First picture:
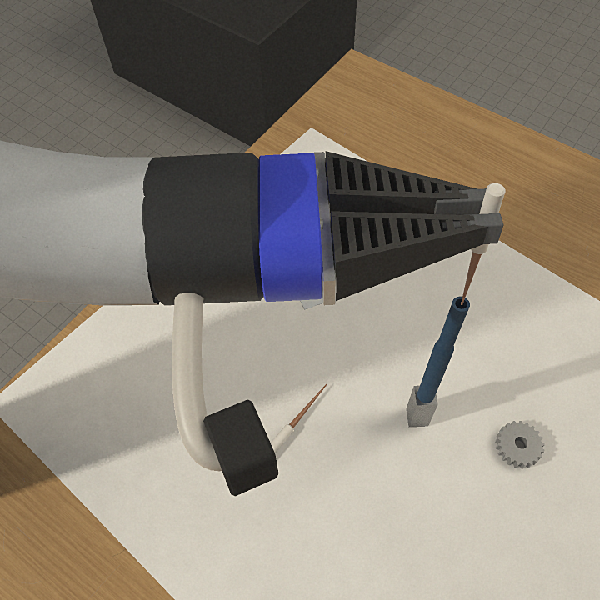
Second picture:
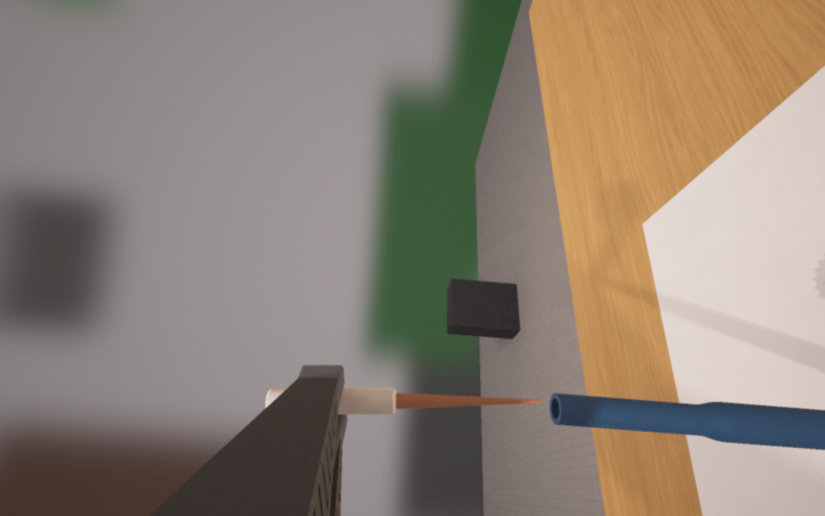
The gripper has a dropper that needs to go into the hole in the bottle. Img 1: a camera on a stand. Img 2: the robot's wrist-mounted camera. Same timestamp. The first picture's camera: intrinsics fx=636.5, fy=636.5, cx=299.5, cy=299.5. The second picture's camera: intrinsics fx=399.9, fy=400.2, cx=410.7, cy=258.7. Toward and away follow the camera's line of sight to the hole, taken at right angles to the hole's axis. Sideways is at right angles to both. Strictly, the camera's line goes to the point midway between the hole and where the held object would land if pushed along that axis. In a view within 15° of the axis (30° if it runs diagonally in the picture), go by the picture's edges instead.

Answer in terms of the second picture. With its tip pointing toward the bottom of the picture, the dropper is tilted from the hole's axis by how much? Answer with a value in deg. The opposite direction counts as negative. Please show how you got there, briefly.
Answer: Tip at x=540, y=401
50 mm back along its center line: x=398, y=401
If it were straight, that would be at x=398, y=390
The difference has a component of 10.9 px toward the bottom of the picture
At about 3.02 px/mm, that's 10.9 / 3.02 = 3.6 mm
Its back end leans asin(3.6 / 50) = 4° that way, so its tip points toward the top of the picture
Answer: -4
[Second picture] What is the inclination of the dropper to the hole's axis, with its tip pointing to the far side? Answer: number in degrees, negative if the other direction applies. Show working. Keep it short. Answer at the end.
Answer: If it were straight, the dropper would be seen about 70° from end-on
It's seen about 73° from end-on
Its back end leans 73 - 70 = 3° to the far side, so its tip points to the near side
Answer: -3
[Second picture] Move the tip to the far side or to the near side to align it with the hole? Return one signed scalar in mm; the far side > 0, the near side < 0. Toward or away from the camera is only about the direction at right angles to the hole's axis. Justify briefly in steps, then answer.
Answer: The second picture: tip at x=540, y=401, hole at x=555, y=408
The first picture: tip at x=461, y=304, hole at x=461, y=303
Let g be the gap along the axis, d the offset away from the second picture's camera, and s the offset downward in the second picture
s ≈ -2.1 mm
In the second picture it looks 4.7 mm out along the axis: 0.93 g + 0.37 d = 4.7
In the first picture it looks -0.2 mm out along the axis: 0.54 g + 0.77 d + 0.32 s = -0.2
Solving: g = 6.7 mm, d = -4.1 mm
Answer: 4.1
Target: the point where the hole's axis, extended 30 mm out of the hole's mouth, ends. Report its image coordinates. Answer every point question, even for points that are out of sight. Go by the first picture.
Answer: x=471, y=277
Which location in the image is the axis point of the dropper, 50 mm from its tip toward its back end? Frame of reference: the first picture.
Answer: x=478, y=250
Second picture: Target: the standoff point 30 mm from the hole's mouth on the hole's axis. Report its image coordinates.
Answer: x=472, y=402
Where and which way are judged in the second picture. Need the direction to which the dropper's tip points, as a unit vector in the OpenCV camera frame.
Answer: [1.00, 0.00, 0.00]
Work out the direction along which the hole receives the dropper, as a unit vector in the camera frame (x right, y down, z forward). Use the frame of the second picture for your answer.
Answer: [1.00, 0.09, 0.02]
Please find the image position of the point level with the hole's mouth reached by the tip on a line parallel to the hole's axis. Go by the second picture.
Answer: x=559, y=402
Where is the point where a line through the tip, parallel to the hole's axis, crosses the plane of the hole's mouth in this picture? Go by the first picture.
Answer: x=459, y=309
